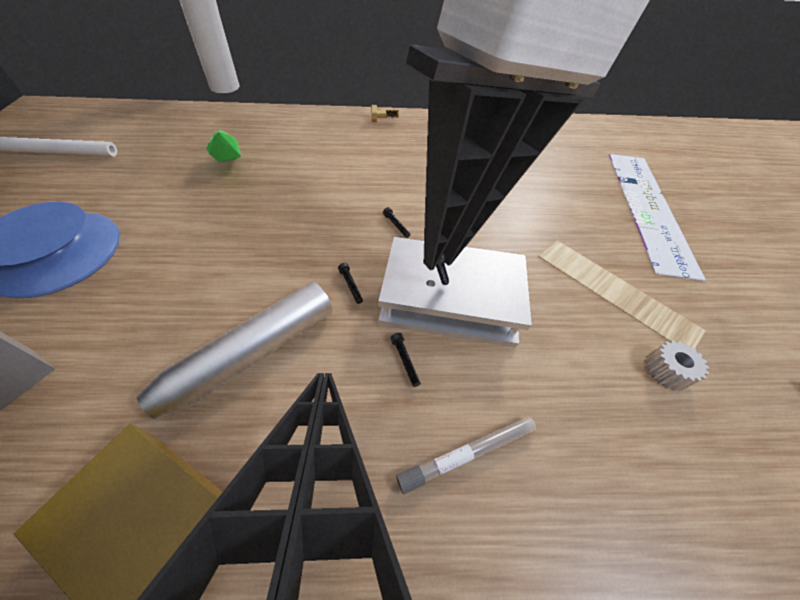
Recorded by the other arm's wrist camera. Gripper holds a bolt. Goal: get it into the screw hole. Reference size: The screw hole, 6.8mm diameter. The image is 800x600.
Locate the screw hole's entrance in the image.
(430, 283)

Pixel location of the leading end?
(445, 281)

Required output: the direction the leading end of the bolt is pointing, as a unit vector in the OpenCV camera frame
[0.27, 0.39, 0.88]

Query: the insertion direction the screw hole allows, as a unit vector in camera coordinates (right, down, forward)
[-0.04, 0.60, 0.80]

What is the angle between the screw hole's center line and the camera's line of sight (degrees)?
40°

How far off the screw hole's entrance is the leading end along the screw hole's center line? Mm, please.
3 mm

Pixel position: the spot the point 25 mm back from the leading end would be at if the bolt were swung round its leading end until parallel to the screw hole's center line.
(452, 256)

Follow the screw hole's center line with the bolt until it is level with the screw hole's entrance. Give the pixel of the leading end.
(444, 285)

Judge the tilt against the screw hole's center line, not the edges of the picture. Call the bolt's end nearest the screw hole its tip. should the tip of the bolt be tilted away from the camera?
no

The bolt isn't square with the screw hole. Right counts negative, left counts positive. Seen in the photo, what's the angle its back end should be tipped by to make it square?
-14°

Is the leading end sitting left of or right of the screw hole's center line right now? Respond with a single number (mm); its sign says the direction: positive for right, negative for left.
10

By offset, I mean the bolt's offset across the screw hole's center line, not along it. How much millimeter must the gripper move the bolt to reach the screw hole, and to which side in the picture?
10 mm to the left

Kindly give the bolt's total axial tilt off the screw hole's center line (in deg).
22°
